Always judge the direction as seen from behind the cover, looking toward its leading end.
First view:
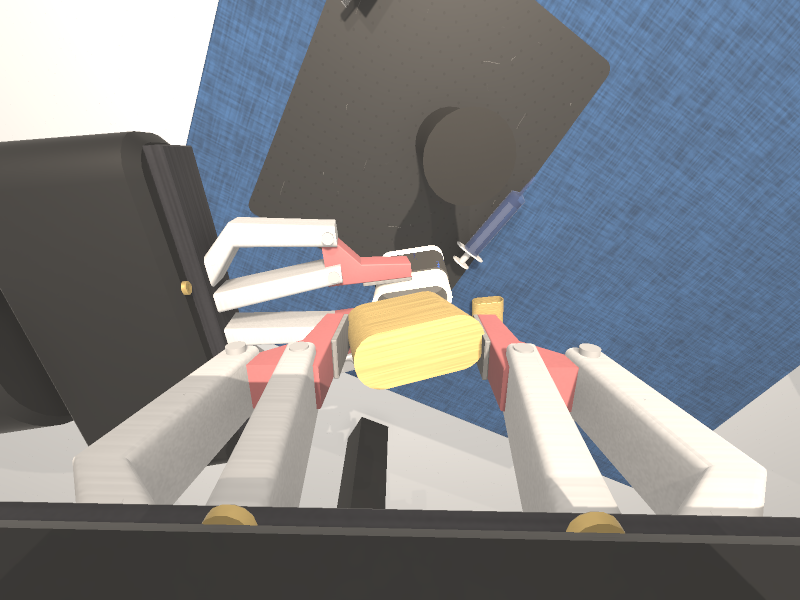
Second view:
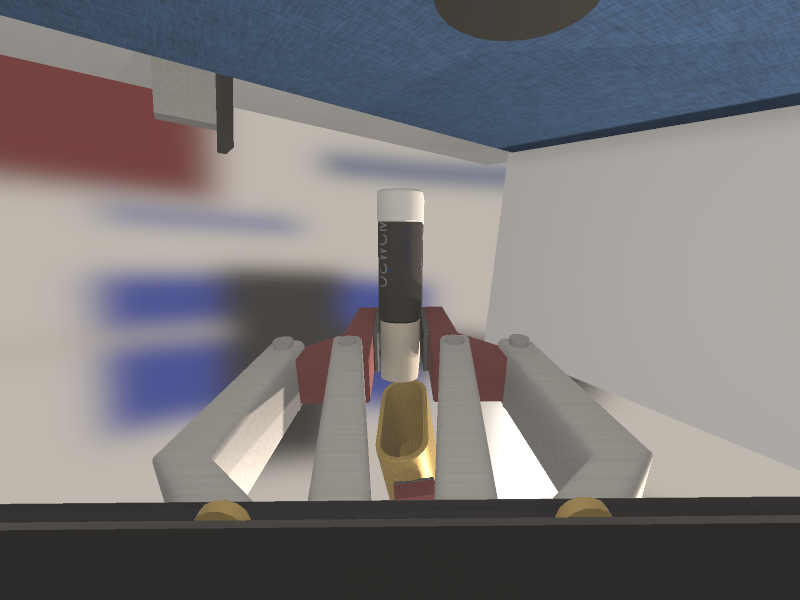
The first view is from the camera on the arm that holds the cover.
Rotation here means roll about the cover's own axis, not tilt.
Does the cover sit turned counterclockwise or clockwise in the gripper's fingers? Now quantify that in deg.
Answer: Counterclockwise, 9 degrees
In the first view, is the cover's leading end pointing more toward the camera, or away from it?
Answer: Away
